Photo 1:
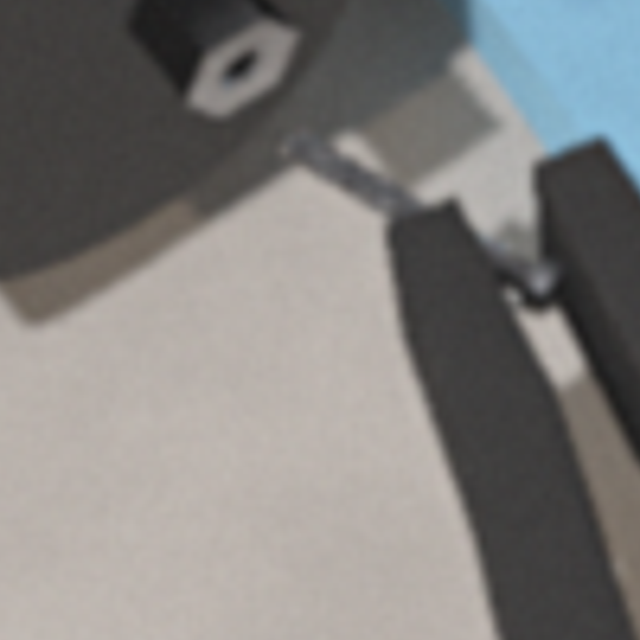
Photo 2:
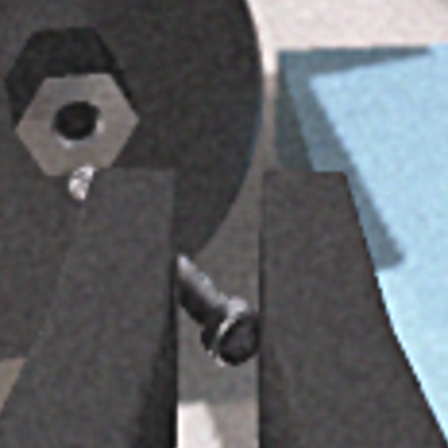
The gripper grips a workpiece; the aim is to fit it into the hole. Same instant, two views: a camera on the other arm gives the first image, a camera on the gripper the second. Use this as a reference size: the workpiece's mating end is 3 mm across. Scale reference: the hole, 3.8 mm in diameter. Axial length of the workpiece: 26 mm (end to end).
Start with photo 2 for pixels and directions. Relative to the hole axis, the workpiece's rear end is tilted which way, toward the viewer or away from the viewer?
away
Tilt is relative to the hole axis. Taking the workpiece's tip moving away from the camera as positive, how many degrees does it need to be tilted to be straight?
4.2°
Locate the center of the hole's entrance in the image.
x=77, y=124
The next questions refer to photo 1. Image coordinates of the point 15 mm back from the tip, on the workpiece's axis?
x=443, y=231
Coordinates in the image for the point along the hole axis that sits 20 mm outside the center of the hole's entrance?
x=384, y=235
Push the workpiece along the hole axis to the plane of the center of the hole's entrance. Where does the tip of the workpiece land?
x=238, y=77
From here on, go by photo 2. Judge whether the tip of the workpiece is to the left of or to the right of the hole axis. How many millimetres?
1 mm left
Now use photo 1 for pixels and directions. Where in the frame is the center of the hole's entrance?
x=243, y=68
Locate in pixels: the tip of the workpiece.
x=293, y=143
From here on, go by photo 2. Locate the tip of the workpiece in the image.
x=83, y=180
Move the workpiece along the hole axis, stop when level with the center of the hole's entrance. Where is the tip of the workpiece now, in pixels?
x=70, y=134
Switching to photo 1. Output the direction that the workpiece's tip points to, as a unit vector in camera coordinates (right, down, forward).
[-0.84, -0.49, 0.24]
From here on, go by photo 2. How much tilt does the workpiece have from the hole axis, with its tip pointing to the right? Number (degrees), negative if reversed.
-18.3
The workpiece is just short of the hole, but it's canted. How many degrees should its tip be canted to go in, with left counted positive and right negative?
-18.3°
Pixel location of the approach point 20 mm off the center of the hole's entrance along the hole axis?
x=112, y=249
